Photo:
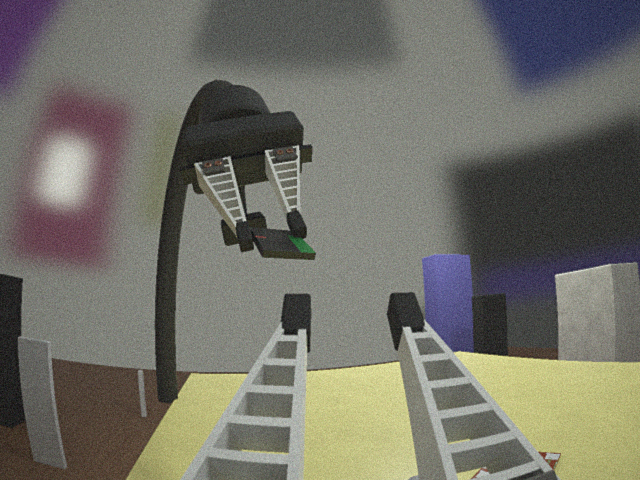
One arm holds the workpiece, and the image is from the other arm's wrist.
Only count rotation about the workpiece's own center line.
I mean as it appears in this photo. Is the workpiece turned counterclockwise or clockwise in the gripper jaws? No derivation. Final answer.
clockwise
